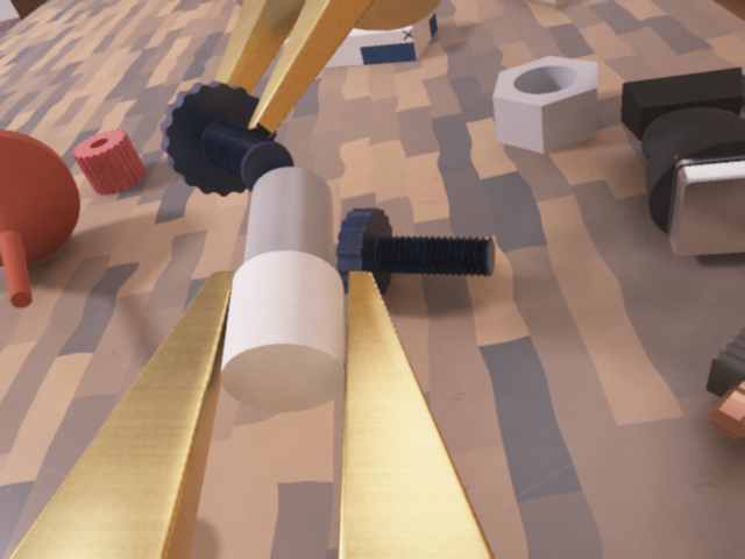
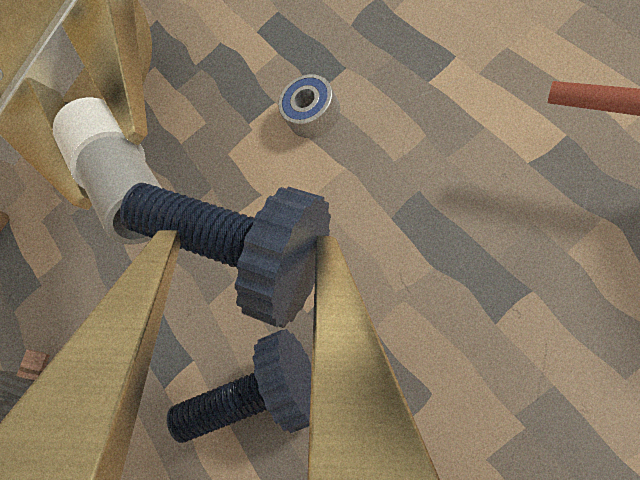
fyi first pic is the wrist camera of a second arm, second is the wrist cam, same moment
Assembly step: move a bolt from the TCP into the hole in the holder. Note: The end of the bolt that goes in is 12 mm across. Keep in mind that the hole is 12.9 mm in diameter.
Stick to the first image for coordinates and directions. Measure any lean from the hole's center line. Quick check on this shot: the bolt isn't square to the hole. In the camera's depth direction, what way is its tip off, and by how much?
Toward the camera, 27.0°
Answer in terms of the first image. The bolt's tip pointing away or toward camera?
toward
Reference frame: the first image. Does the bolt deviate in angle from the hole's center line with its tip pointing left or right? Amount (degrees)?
Right, 20.9 degrees
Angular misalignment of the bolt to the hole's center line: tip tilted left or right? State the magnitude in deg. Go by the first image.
Right, 20.9 degrees
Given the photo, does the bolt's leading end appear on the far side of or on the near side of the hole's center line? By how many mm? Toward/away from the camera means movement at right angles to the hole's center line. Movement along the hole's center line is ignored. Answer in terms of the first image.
Near side, 4.4 mm
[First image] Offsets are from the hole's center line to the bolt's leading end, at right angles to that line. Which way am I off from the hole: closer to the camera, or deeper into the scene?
Closer to the camera.
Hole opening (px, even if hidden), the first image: (292, 198)
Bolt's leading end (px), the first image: (269, 170)
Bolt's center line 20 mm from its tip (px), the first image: (241, 152)
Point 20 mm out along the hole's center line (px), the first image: (295, 143)
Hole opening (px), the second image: (139, 218)
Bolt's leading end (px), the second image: (136, 206)
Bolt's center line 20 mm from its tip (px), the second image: (209, 230)
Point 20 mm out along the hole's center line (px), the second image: (169, 271)
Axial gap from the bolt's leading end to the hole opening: 3.2 mm
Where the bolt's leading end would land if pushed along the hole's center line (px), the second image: (132, 198)
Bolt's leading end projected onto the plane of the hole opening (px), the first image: (268, 179)
